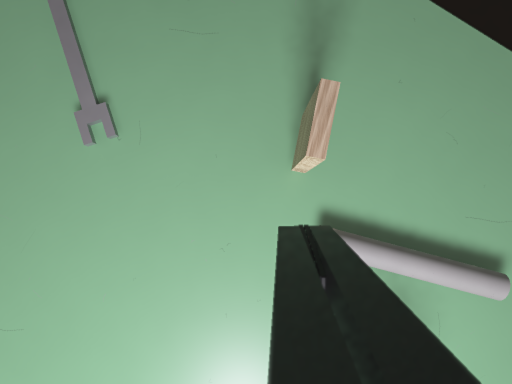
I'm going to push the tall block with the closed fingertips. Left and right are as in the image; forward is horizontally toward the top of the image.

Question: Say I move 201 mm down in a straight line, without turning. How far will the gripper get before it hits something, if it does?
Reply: All the way
